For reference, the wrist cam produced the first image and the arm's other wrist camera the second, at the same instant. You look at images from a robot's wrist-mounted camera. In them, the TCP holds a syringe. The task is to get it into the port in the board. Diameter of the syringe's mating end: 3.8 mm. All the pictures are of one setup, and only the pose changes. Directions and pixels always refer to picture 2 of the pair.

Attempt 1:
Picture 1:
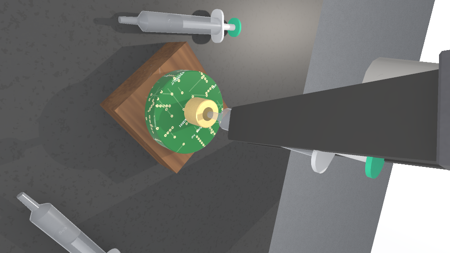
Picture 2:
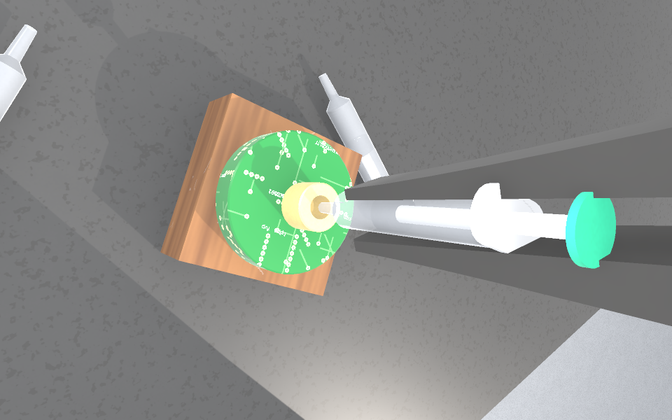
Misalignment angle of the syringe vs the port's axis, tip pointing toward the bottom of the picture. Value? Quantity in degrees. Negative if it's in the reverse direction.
0.0
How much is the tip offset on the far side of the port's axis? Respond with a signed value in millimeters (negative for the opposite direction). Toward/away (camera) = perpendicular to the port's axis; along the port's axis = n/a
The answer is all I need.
0
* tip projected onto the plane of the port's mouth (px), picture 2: (320, 207)
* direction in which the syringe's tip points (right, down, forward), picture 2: [-0.57, -0.05, 0.82]

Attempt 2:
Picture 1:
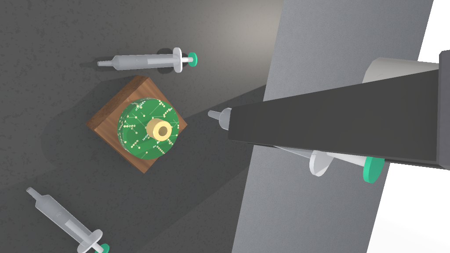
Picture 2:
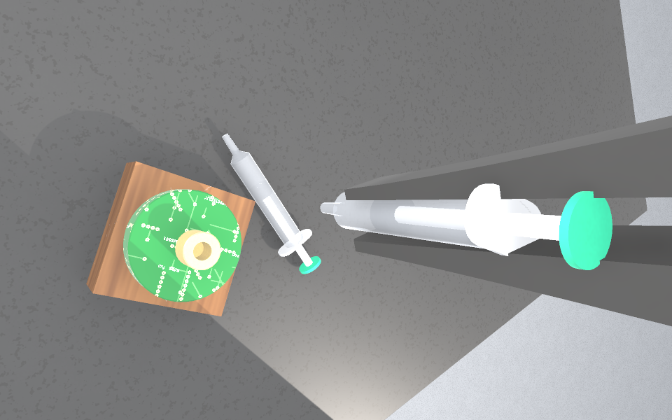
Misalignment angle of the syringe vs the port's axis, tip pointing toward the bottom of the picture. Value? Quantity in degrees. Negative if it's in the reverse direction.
-0.2
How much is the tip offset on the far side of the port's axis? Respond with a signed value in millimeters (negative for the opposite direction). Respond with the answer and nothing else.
12
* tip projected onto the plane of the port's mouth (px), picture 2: (244, 201)
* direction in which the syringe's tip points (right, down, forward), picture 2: [-0.54, -0.05, 0.84]

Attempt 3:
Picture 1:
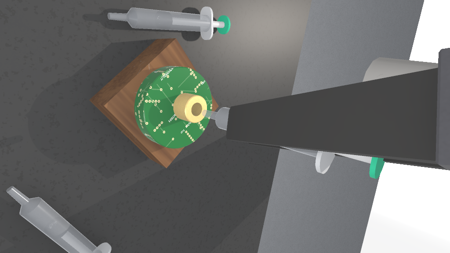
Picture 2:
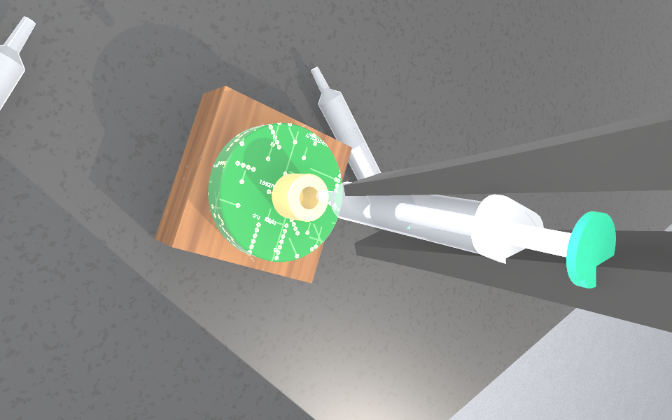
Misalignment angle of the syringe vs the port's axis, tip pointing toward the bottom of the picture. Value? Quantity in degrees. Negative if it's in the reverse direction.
-3.5
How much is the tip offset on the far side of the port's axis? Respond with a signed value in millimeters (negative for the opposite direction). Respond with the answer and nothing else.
-1
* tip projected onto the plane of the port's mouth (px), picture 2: (306, 194)
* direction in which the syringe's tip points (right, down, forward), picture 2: [-0.58, -0.14, 0.80]
